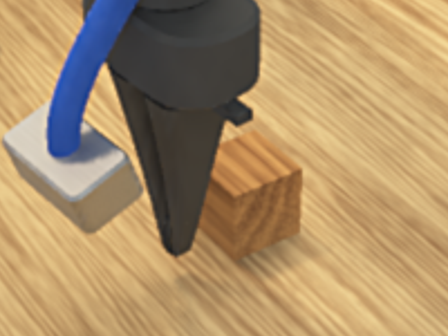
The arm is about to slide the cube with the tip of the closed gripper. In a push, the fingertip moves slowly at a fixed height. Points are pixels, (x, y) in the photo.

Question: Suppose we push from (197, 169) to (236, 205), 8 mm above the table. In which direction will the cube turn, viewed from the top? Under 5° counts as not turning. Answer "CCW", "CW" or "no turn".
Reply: no turn
